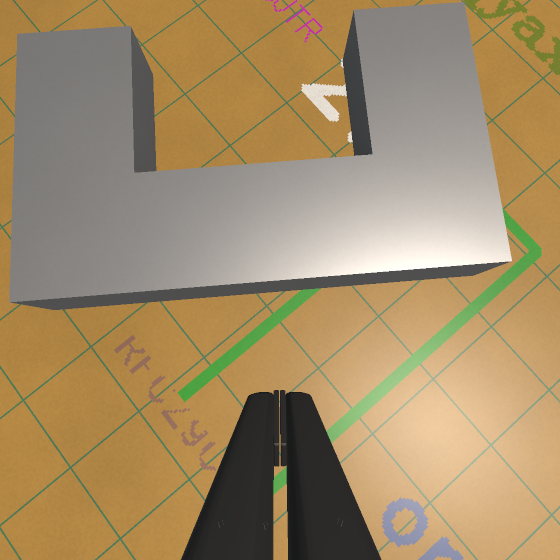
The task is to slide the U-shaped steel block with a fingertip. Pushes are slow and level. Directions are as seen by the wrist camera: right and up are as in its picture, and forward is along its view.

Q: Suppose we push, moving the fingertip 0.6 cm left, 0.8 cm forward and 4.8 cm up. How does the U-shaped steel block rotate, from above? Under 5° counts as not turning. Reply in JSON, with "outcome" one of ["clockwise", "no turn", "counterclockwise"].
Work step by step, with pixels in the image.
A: The push goes from (279, 401) to (258, 218).
In the image, it goes mostly up.
The center of mass is at (256, 180). Projected to the push's height, it's at (257, 185).
The push's line passes through the center of mass.
Pushing up, through the center of mass, slides it with almost no turn.
Answer: {"outcome": "no turn"}

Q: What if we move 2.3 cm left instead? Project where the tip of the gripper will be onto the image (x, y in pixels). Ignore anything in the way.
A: (187, 401)
